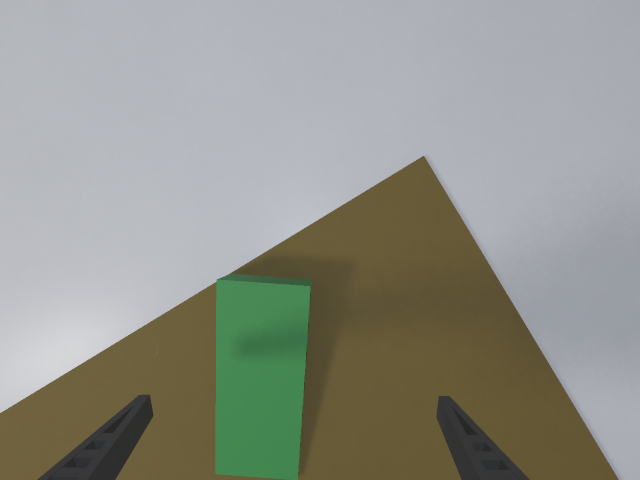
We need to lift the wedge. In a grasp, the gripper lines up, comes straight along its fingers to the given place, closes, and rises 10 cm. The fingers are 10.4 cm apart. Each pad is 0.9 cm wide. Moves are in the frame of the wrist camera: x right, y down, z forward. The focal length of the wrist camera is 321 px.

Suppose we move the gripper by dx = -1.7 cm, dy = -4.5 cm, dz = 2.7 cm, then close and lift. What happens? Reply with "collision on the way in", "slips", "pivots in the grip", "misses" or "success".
success

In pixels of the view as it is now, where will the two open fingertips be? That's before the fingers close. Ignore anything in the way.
[145, 273] and [376, 274]

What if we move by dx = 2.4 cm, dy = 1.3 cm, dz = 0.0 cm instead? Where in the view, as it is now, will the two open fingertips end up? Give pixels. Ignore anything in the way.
[218, 440] and [504, 442]

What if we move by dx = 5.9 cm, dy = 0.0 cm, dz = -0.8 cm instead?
[313, 417] and [620, 418]

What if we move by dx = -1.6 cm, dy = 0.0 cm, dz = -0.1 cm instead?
[107, 406] and [394, 407]

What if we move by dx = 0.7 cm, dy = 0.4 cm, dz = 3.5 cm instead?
[205, 375] and [425, 375]

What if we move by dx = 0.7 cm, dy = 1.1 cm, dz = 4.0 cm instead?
[208, 386] and [421, 387]
